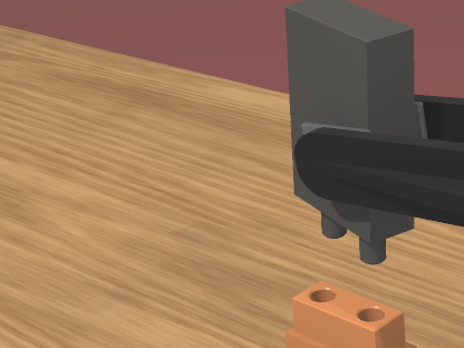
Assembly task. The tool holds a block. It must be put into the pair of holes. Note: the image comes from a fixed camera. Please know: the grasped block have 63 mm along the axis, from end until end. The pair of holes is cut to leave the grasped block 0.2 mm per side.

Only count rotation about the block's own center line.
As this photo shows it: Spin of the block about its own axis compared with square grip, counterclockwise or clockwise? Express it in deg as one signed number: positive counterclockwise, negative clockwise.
-14.4
